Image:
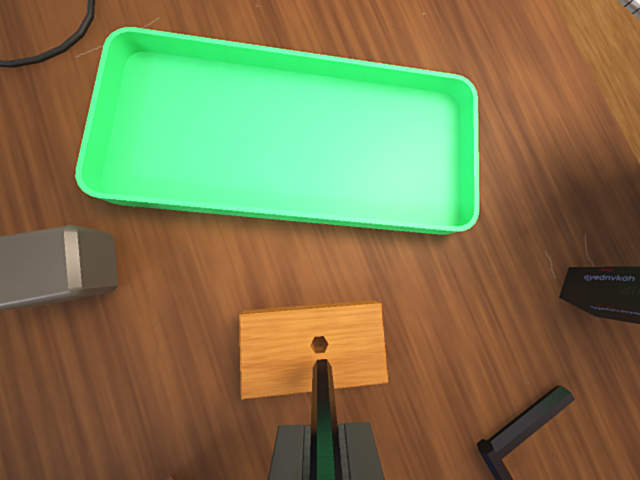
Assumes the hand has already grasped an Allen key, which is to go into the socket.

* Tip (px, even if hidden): (322, 366)
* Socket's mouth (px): (319, 344)
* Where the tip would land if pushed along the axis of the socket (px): (319, 355)
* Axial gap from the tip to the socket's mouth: 11.5 mm
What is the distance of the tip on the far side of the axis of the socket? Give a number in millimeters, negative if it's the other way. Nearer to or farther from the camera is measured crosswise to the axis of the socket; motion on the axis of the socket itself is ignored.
+4.8
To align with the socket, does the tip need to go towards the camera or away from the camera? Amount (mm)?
Towards, 4.8 mm
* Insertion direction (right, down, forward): [-0.08, 0.12, 0.99]
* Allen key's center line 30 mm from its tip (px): (324, 433)
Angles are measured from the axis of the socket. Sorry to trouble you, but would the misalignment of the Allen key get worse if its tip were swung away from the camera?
No
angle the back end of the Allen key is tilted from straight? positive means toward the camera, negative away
-11°
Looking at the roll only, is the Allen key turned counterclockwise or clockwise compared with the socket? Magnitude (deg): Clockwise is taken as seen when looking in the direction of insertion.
Clockwise, 1°
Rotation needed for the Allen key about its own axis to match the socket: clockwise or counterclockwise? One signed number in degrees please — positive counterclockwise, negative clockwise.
+1
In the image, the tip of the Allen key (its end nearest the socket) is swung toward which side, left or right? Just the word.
right
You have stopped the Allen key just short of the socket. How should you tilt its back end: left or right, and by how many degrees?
Right, 7°
